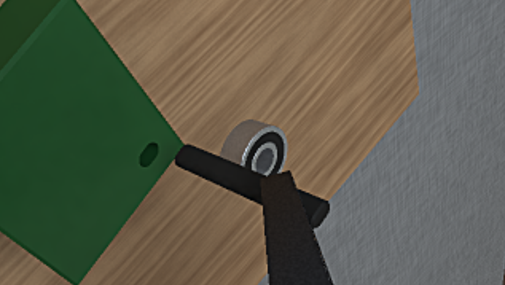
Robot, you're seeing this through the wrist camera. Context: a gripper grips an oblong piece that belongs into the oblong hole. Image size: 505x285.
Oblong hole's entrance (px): x=149, y=154
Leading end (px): x=181, y=154
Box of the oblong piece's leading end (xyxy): [174, 145, 189, 164]
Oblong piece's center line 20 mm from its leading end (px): x=235, y=177
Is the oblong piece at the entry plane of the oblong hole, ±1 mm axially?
No
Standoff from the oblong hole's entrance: 11.4 mm
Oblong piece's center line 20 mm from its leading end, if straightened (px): x=234, y=176
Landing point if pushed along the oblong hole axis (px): x=156, y=144
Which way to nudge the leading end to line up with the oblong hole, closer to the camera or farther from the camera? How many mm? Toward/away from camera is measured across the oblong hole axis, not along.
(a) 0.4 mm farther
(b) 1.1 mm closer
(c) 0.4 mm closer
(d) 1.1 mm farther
b
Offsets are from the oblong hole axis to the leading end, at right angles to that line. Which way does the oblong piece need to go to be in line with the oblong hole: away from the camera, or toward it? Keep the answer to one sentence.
It needs to go toward the camera.
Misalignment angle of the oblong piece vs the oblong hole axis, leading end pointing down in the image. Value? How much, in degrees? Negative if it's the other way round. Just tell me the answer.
-1
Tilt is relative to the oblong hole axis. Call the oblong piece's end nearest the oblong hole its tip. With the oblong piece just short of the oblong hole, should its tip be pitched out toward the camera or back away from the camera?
Back away from the camera
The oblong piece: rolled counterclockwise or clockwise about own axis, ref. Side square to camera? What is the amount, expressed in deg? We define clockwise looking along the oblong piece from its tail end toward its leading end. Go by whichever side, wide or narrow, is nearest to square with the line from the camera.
20° clockwise
